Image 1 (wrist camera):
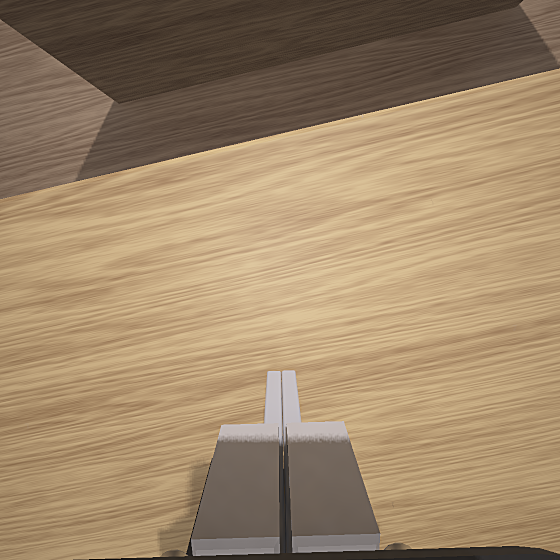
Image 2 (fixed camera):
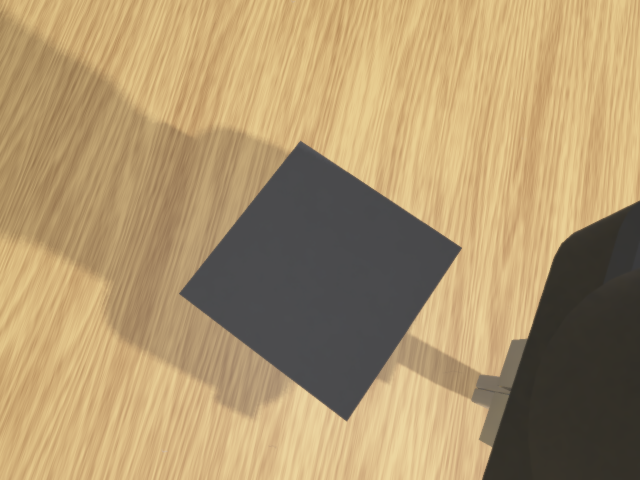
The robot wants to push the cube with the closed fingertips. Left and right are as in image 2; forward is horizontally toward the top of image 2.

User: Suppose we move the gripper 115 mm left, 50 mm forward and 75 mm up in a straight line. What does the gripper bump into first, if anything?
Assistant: The cube
